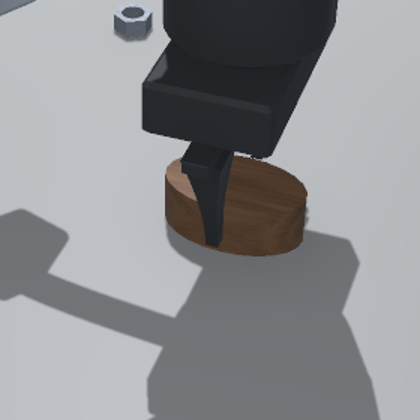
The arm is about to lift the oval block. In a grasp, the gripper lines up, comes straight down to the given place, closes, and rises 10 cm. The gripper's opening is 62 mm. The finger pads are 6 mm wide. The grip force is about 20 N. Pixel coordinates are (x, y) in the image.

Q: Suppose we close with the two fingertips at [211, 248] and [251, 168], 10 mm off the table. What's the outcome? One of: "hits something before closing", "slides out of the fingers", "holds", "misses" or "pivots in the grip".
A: holds
